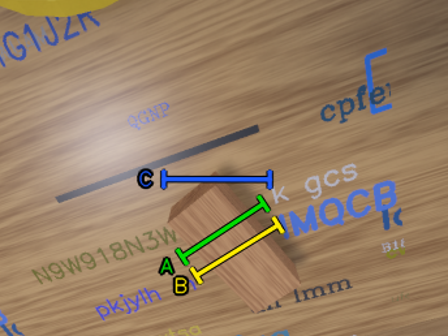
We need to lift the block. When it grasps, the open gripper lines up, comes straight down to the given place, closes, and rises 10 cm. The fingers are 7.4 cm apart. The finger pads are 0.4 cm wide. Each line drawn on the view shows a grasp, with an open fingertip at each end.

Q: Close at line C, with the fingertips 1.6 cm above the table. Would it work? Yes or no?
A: No
